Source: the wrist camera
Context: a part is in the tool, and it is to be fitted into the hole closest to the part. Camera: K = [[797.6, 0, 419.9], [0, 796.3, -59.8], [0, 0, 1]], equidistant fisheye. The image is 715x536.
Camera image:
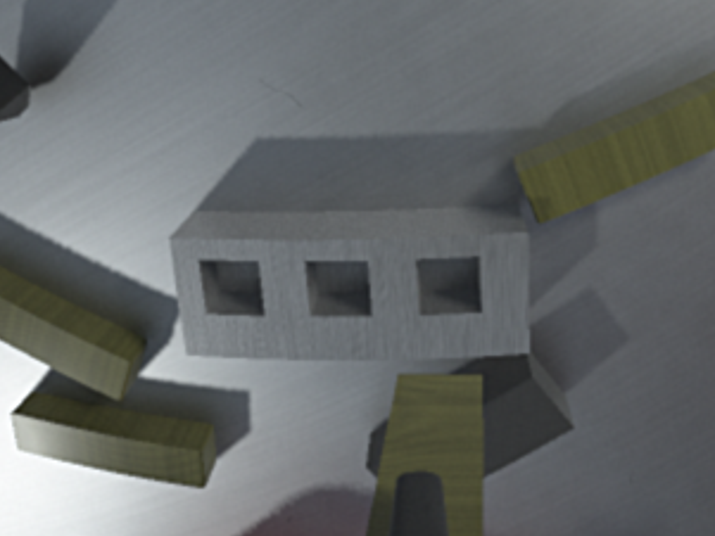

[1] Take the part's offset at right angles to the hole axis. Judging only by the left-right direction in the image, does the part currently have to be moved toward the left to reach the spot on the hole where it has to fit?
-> No
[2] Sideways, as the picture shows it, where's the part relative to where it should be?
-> Too far left
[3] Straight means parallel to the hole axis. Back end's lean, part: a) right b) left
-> b
